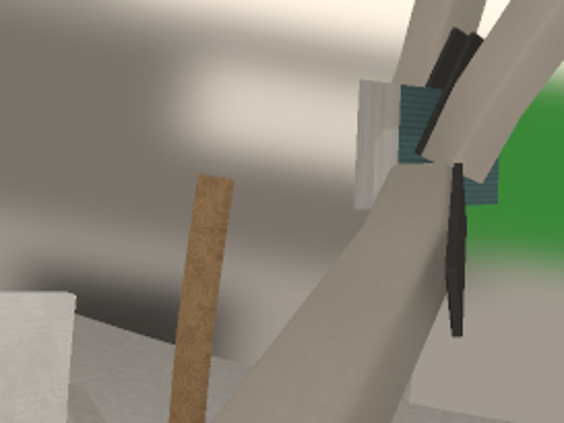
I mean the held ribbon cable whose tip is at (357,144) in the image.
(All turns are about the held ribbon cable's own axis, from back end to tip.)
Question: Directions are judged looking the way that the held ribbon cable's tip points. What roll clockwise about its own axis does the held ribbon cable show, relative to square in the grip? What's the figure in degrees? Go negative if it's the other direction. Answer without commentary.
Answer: +15

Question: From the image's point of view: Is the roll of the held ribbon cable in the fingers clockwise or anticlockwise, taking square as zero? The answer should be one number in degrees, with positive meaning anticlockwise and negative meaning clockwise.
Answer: +15
